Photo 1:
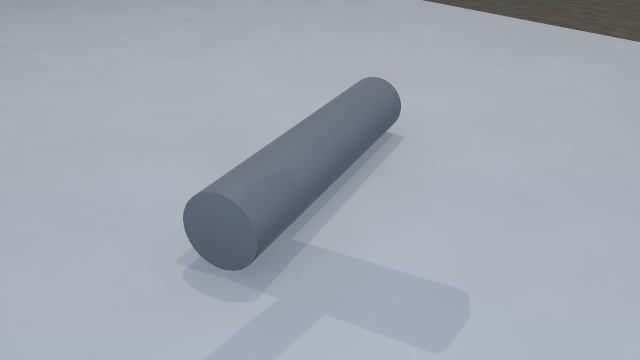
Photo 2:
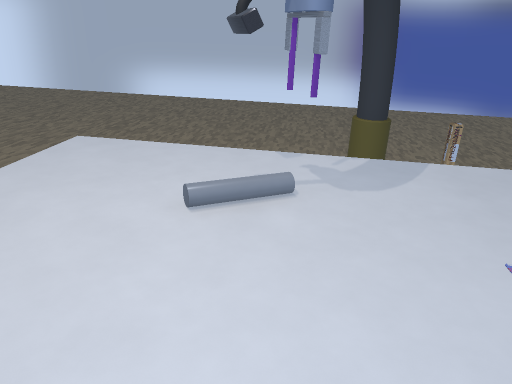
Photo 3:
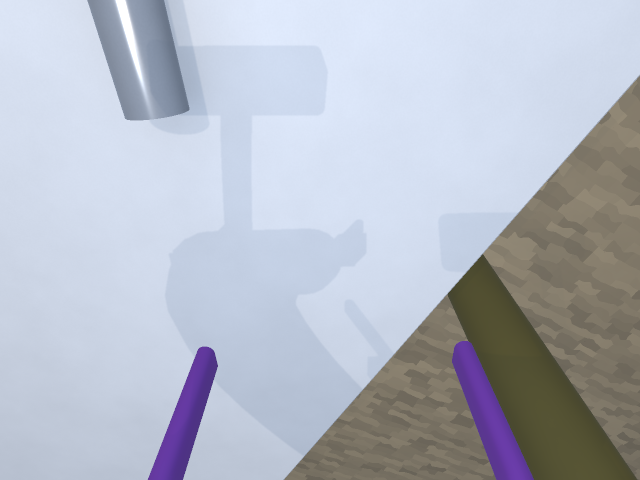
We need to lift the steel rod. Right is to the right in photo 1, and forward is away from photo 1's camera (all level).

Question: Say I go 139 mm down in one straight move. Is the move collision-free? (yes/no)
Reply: no
